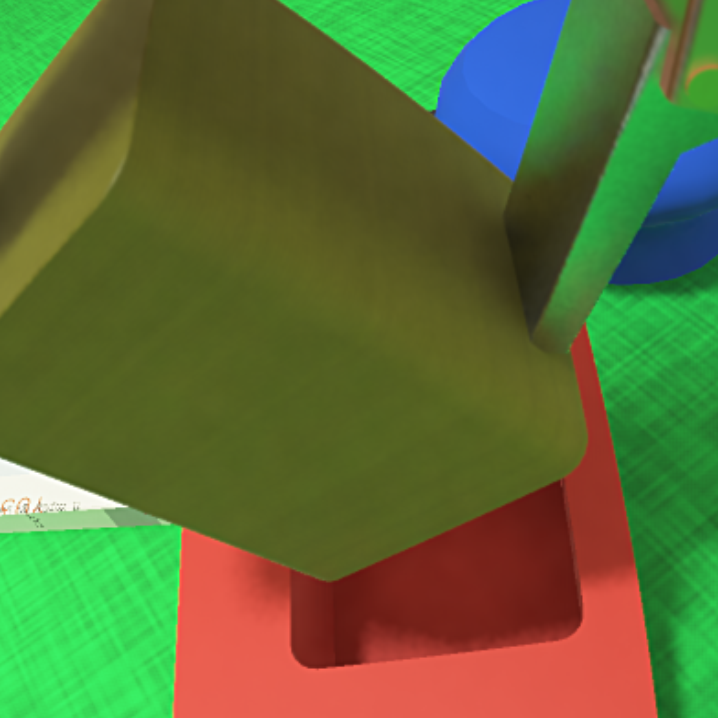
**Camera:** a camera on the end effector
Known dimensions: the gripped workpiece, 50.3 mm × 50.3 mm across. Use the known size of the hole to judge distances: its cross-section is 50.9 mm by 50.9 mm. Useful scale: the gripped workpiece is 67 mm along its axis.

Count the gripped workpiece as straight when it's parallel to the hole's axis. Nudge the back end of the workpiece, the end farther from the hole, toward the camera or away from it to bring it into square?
Toward the camera
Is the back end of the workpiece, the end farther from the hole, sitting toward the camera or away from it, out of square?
Away from it
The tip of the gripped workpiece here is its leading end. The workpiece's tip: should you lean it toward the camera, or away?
away
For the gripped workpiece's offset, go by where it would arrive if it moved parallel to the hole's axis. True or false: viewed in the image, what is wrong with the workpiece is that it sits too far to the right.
True
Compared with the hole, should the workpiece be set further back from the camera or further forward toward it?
Further forward
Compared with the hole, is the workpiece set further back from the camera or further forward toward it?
Further back
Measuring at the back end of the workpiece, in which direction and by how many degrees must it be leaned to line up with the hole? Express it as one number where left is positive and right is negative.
-30°
